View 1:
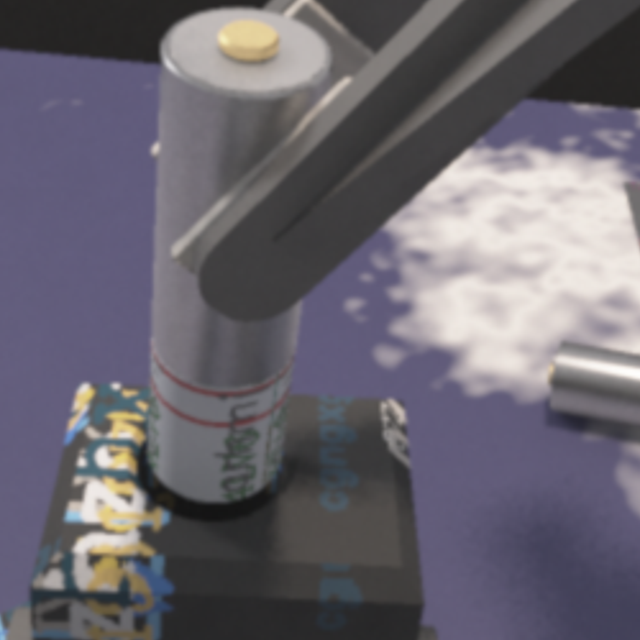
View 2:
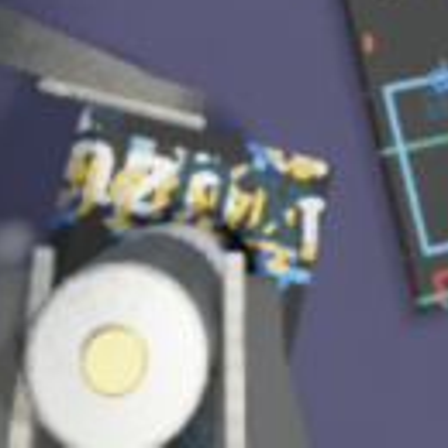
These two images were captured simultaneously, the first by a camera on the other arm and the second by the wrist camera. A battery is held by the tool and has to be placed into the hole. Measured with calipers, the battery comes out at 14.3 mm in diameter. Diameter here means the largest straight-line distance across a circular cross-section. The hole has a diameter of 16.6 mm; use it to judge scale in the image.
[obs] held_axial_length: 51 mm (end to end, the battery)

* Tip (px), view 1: (215, 448)
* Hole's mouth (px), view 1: (212, 455)
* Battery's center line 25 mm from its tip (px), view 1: (229, 273)
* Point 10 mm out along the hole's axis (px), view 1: (216, 386)
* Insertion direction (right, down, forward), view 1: [-0.09, 0.87, 0.49]
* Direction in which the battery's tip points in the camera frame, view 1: [-0.11, 0.82, 0.56]
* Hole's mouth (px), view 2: (186, 292)
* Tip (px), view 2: (166, 293)
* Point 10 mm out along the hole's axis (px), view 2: (188, 302)
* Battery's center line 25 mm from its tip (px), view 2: (145, 320)
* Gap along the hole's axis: 3.2 mm
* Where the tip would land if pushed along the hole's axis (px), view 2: (166, 290)
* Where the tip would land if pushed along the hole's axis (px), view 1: (214, 470)

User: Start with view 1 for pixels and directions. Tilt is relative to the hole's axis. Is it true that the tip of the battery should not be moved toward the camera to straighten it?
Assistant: No

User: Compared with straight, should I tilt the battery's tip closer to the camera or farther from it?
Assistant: Closer to the camera.

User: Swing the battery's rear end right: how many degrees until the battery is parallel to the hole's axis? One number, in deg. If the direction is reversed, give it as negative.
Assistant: -1.1

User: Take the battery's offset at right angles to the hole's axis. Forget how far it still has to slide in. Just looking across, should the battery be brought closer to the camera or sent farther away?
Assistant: farther away

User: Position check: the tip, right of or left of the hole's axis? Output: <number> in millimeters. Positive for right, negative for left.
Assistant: +0.2
